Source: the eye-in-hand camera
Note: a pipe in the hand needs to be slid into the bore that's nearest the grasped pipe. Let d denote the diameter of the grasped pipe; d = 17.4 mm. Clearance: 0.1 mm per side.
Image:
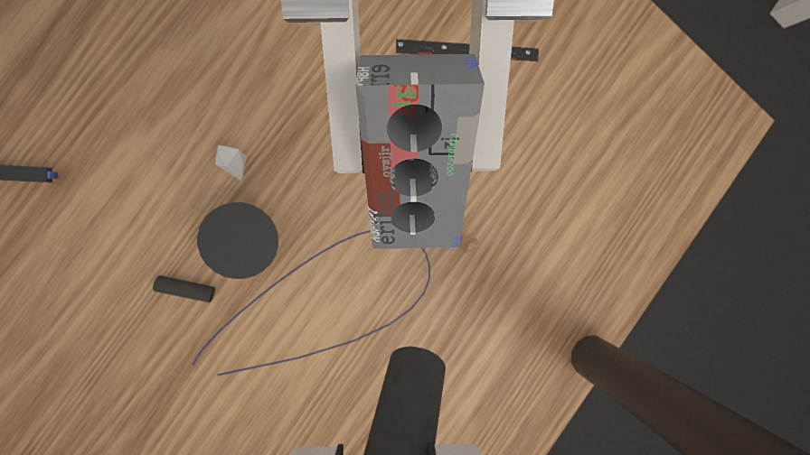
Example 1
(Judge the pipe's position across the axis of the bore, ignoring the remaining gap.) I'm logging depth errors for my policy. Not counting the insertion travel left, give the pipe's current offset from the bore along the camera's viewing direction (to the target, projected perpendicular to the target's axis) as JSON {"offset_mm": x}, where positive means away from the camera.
{"offset_mm": 5.7}
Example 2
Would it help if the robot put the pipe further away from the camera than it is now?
No
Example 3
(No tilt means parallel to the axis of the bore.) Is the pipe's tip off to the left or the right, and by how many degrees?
The right, 12°
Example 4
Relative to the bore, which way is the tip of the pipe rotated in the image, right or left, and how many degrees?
Right, 12 degrees
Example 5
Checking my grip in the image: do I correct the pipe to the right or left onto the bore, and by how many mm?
Right, 0.7 mm
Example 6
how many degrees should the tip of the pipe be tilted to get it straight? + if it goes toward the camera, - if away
+11°
